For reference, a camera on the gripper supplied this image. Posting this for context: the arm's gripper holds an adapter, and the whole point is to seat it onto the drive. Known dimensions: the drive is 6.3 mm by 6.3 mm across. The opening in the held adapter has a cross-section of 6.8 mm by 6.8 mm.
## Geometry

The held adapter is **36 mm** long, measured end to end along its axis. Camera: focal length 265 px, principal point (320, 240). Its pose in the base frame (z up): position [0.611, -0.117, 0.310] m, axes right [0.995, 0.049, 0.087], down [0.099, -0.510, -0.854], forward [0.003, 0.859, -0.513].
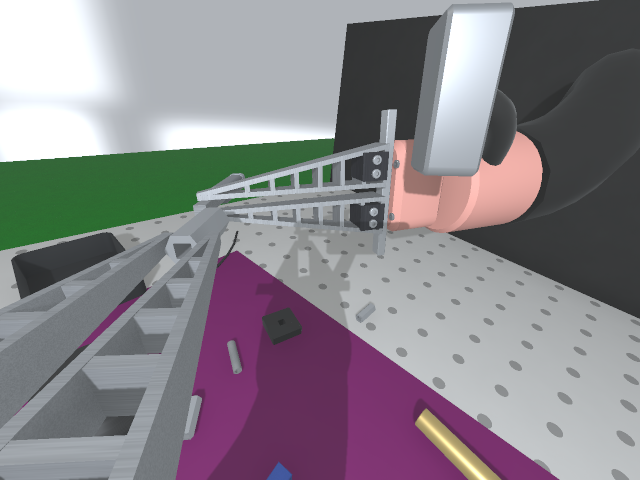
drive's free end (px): (200, 211)
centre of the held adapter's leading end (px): (215, 219)
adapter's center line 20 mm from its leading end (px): (199, 235)
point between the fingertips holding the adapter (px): (192, 237)
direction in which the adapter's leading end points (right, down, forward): [-0.02, -0.41, 0.91]
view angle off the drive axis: 26°
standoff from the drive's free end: 0.40 cm
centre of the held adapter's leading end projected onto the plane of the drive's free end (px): (217, 217)

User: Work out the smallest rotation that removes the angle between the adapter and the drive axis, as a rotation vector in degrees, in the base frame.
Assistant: [-2, 0, 2]

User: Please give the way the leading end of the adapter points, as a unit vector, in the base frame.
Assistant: [-0.06, 0.99, -0.12]

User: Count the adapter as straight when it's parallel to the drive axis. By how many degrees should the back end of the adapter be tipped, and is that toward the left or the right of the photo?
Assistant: 3°, toward the right.

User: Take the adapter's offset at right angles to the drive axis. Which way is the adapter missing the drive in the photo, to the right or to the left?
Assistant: It's missing it to the right.

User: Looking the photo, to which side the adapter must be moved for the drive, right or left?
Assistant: Left

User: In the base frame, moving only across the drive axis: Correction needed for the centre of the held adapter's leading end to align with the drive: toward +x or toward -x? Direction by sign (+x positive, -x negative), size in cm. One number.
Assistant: -0.84

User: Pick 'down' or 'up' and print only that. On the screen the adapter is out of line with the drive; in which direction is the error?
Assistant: down

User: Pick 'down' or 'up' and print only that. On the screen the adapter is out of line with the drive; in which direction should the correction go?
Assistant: up

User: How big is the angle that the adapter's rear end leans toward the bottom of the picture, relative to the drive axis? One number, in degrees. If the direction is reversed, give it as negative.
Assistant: 1

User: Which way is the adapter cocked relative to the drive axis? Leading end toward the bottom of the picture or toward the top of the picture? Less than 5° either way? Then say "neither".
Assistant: neither
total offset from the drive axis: 0.89 cm
